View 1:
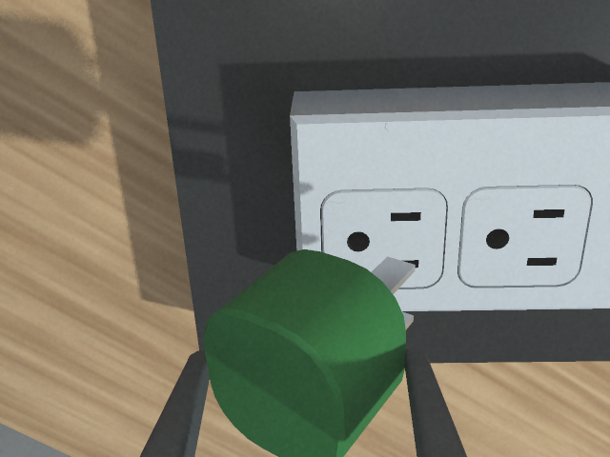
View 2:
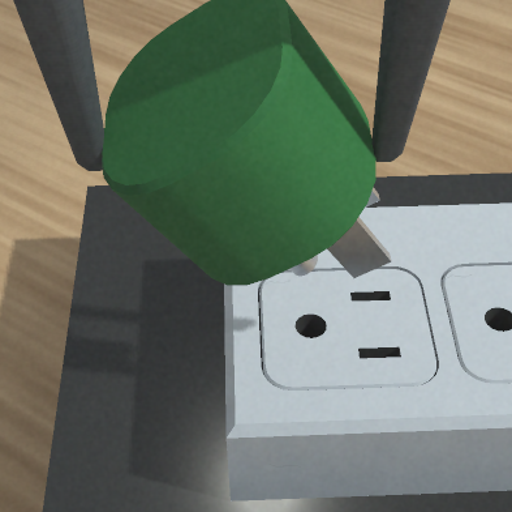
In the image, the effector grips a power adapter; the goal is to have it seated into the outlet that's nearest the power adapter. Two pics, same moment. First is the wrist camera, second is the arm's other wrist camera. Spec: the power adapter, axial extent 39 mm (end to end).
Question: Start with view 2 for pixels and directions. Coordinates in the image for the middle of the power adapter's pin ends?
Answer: [338, 250]
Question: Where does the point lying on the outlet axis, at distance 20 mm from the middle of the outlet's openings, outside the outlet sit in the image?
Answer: [353, 240]
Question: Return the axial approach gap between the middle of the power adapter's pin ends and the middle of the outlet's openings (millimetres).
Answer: 18 mm
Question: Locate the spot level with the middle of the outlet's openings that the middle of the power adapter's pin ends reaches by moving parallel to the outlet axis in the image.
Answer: [332, 324]
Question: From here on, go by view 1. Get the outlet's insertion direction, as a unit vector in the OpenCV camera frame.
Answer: [0.03, -0.45, 0.89]
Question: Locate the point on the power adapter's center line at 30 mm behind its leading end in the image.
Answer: [298, 363]
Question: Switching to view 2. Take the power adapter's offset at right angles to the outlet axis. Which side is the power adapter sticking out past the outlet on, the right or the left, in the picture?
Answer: left
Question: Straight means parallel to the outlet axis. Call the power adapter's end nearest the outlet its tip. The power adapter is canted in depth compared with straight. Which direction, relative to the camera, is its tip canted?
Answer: Away from the camera
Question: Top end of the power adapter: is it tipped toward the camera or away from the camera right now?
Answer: toward
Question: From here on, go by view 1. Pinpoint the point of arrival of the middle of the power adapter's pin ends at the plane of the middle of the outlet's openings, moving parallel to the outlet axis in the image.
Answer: [374, 241]
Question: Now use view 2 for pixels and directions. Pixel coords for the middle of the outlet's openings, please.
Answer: [345, 324]
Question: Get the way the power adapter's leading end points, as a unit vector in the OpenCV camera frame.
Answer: [0.55, 0.49, 0.68]
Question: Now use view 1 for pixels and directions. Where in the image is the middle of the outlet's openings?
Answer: [383, 241]
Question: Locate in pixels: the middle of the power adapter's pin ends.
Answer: [379, 281]
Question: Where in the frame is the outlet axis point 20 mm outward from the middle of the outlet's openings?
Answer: [390, 286]
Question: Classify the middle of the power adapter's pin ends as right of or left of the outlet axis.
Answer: left
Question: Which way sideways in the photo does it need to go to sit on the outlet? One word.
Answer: right
